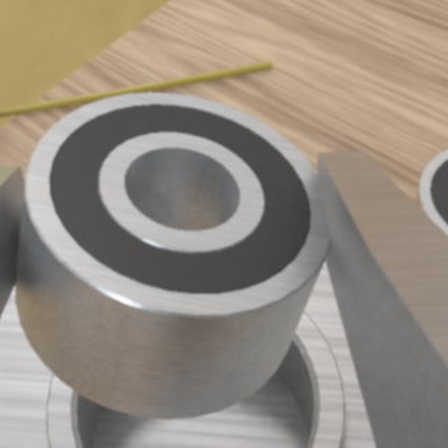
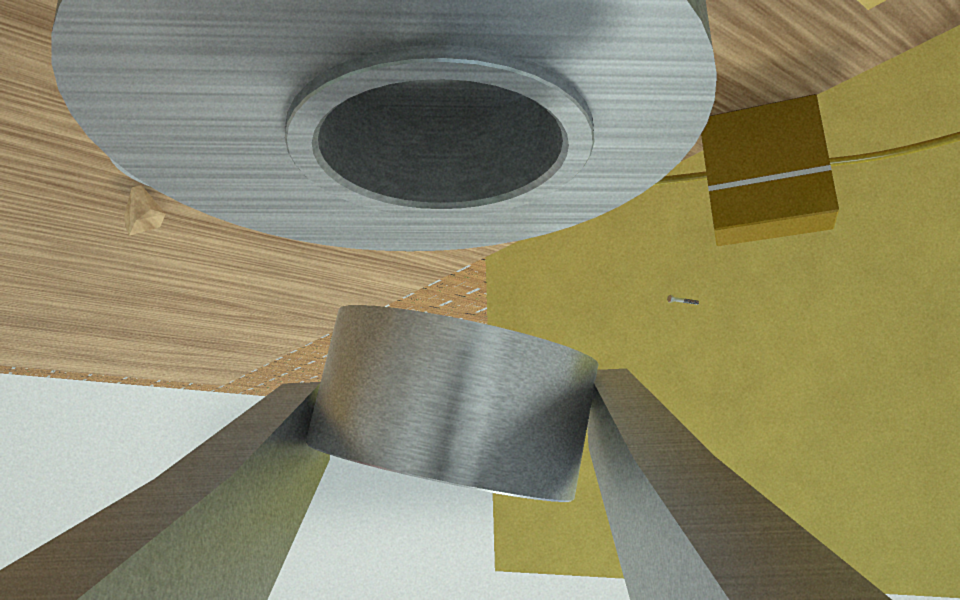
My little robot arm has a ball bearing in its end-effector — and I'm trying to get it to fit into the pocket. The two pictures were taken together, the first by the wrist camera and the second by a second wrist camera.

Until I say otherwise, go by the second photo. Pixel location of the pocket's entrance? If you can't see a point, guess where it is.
[441, 155]

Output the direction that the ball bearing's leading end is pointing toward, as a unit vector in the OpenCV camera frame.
[0.20, -0.96, 0.17]

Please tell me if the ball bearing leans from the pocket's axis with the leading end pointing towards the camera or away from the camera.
Towards

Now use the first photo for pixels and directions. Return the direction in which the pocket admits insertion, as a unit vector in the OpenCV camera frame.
[0.05, 0.74, 0.67]

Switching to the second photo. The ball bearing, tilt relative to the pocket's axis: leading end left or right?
Right

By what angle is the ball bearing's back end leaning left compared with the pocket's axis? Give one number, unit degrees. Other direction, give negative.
13

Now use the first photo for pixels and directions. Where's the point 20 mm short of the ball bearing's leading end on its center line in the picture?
[178, 202]

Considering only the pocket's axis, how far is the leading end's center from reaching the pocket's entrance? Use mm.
37 mm

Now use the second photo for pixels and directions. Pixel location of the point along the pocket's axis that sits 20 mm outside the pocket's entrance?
[442, 251]

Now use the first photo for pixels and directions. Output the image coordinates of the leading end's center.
[157, 287]

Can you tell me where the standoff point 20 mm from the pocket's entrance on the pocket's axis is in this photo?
[189, 340]

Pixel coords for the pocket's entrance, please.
[194, 393]

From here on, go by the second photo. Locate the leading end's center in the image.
[468, 339]

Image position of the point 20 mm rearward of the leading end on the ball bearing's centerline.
[444, 451]

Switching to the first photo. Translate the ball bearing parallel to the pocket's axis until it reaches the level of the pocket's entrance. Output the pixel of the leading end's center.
[172, 393]

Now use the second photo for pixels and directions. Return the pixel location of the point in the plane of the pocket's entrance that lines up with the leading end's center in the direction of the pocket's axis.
[464, 154]
